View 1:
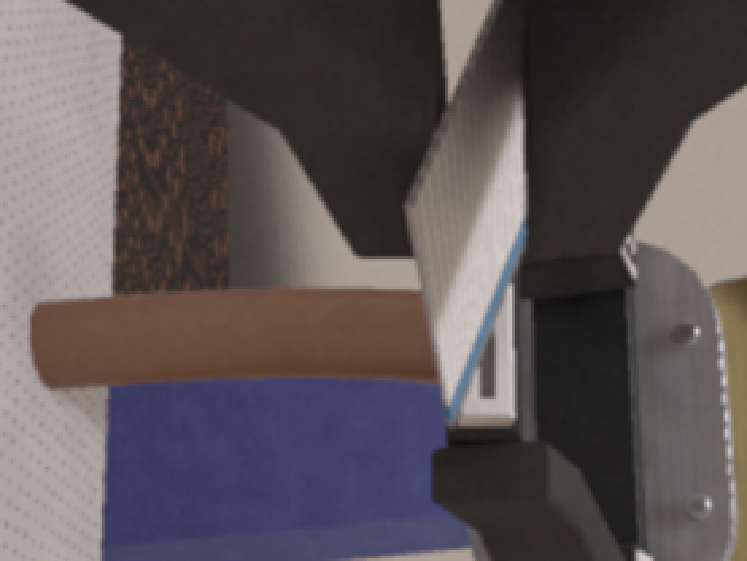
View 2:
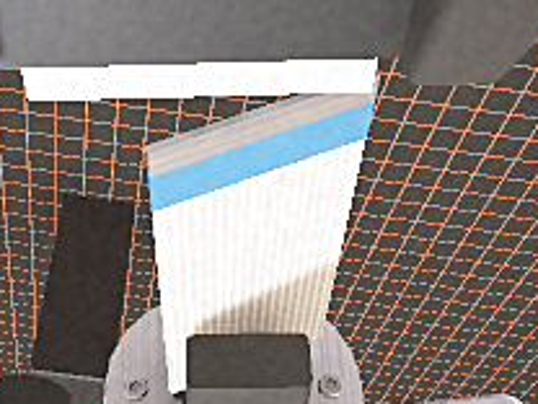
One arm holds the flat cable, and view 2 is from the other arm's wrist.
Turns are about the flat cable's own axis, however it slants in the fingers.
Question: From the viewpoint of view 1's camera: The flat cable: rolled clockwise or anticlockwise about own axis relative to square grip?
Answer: Clockwise

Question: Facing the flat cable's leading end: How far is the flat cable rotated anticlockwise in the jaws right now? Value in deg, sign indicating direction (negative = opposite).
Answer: 21

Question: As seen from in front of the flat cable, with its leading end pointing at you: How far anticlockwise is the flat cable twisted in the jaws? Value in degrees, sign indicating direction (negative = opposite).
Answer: 21
